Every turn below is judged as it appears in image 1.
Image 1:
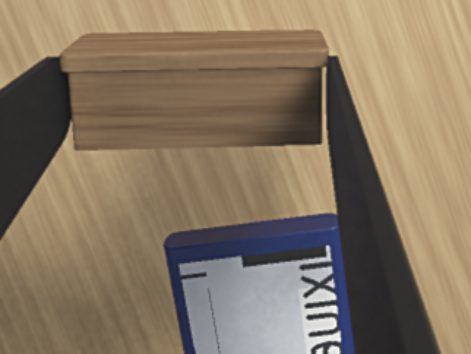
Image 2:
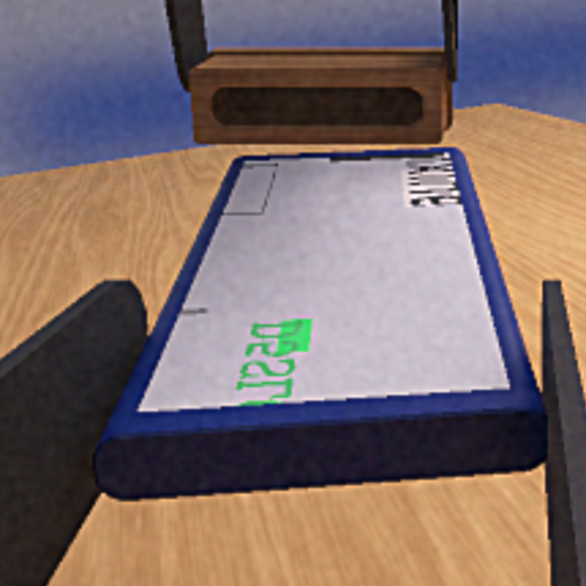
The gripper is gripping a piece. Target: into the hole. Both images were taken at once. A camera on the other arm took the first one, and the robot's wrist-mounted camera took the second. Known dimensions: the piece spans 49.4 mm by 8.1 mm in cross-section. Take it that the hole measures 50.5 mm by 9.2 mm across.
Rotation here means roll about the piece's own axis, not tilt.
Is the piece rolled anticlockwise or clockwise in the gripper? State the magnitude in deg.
clockwise, 0.8 degrees
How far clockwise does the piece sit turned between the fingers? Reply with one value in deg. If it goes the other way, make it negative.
+0.8
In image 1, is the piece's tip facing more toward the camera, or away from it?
toward
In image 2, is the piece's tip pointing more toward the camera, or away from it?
away
